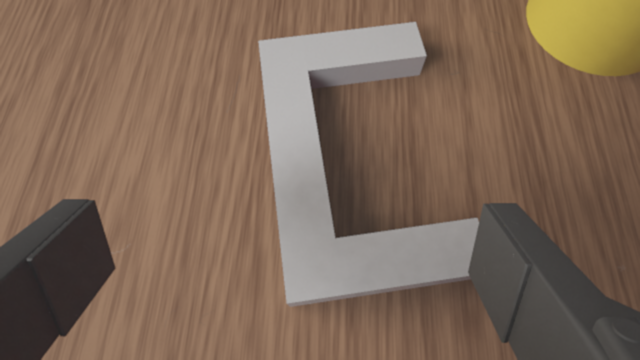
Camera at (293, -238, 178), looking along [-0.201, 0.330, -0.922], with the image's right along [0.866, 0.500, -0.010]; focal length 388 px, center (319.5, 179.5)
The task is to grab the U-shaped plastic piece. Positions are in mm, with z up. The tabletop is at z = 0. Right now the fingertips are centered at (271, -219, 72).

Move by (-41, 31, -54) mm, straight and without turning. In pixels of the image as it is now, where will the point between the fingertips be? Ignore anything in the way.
(258, 163)

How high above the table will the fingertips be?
18 mm

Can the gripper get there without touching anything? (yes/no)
yes

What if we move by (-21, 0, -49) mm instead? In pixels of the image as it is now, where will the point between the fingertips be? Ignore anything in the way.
(254, 241)

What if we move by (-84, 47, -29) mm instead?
(186, 66)

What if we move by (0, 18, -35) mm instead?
(321, 219)

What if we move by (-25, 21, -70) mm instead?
(280, 209)
